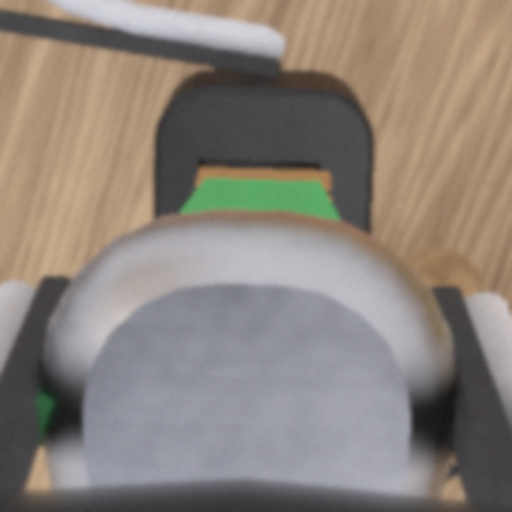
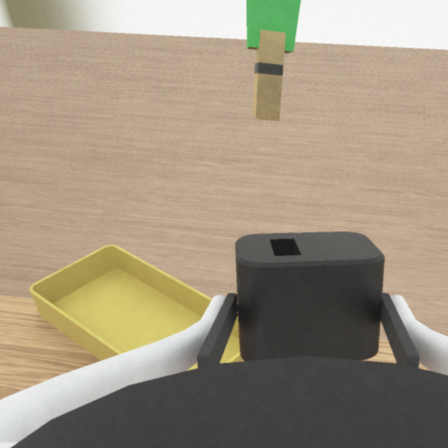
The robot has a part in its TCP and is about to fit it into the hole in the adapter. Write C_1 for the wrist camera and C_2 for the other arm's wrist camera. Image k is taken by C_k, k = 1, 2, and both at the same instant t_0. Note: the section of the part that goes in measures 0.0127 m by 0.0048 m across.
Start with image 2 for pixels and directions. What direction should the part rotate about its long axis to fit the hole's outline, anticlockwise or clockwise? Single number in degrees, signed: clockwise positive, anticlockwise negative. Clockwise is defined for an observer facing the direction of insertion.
0

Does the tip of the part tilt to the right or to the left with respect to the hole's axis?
Left

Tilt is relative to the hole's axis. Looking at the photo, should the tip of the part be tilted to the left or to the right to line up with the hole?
To the right.

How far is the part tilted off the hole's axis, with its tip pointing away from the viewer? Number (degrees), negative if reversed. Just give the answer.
1
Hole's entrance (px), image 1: (258, 186)
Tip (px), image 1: (263, 191)
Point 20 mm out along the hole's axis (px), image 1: (258, 216)
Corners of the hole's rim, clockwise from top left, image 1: (198, 159), (319, 162), (317, 213), (197, 210)
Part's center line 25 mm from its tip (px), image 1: (258, 262)
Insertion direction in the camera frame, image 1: [0.00, -0.24, 0.97]
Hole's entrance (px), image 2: (284, 246)
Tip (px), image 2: (265, 117)
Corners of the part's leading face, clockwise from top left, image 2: (252, 114), (273, 116), (278, 121), (256, 119)
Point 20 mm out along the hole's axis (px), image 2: (284, 157)
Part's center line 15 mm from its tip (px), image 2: (270, 39)
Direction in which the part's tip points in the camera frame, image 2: [-0.09, 0.92, 0.37]
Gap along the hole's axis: 28.2 mm
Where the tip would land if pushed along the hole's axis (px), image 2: (267, 246)
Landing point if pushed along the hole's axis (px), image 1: (263, 152)

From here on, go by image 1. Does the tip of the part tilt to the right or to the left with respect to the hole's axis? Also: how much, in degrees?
1° right
